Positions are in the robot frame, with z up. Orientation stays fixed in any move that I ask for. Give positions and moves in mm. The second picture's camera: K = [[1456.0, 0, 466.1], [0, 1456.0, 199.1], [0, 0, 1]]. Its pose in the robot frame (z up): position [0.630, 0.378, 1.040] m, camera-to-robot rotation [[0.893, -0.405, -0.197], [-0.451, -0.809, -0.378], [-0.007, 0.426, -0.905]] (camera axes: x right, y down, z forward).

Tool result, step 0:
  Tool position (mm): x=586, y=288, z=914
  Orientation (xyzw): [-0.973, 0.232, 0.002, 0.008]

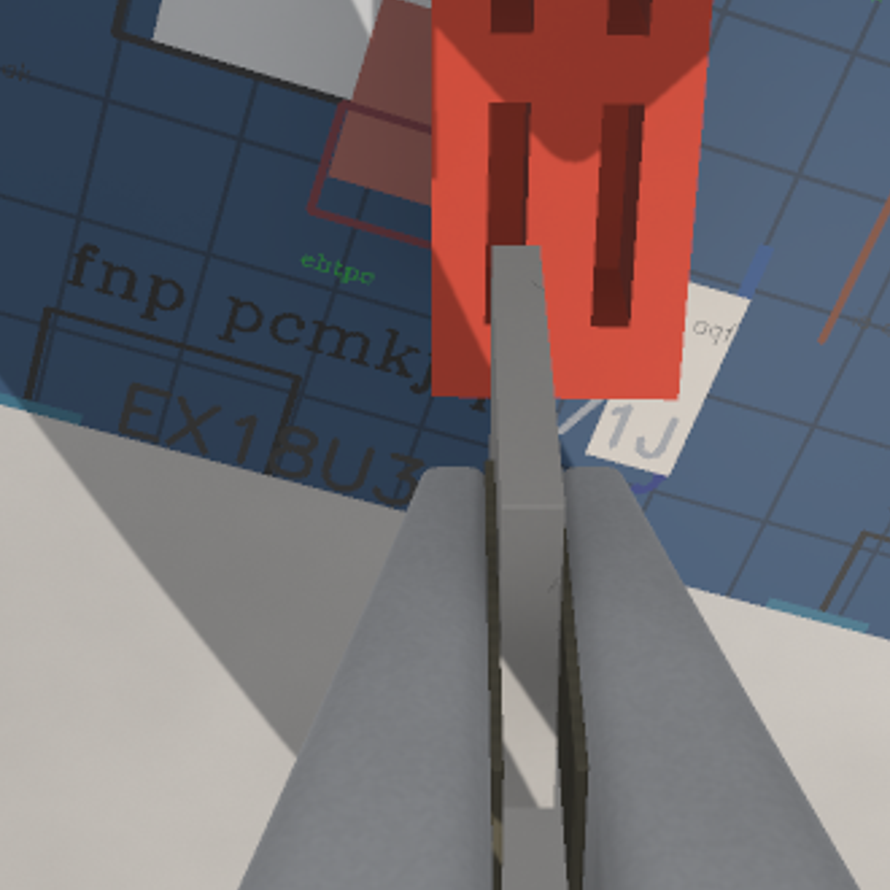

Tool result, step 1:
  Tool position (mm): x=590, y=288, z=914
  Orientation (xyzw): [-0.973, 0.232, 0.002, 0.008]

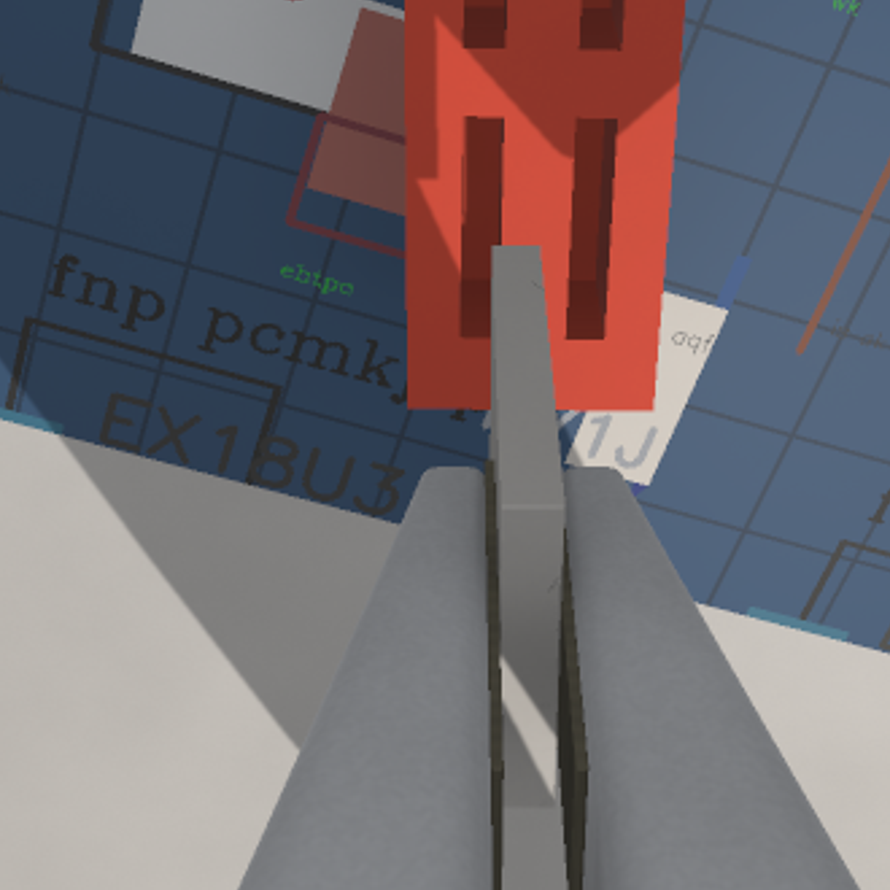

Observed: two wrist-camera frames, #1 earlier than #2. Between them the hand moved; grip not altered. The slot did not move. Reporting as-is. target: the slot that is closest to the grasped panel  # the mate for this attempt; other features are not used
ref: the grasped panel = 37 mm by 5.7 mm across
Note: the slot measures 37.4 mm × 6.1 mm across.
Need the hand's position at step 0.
x=586, y=288, z=914

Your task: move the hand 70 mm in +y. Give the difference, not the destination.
x=0, y=70, z=0
